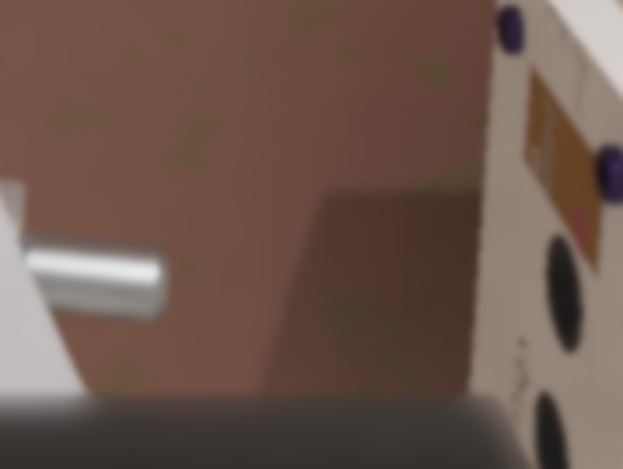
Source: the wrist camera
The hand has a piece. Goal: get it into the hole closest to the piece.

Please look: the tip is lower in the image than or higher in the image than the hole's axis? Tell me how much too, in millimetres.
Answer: 0.6 mm higher
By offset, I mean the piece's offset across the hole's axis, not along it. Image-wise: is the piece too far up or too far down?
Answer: Too far up
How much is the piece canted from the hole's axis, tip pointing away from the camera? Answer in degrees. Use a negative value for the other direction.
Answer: -4
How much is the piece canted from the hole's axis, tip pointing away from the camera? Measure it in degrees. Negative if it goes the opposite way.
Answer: -4
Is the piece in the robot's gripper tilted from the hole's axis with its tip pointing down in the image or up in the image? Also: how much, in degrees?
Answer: 6° down
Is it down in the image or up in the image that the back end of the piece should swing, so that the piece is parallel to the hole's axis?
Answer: Down
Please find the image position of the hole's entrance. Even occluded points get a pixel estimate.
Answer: x=564, y=293
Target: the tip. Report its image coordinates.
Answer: x=166, y=284
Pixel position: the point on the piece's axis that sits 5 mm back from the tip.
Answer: x=98, y=277
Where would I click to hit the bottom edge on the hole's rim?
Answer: x=568, y=337
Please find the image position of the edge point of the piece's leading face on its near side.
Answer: x=167, y=284
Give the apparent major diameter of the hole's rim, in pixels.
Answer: 87
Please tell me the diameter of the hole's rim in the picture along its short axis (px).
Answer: 26
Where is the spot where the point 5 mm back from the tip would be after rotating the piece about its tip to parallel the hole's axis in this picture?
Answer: x=98, y=284
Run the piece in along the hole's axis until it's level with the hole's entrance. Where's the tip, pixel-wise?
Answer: x=563, y=284
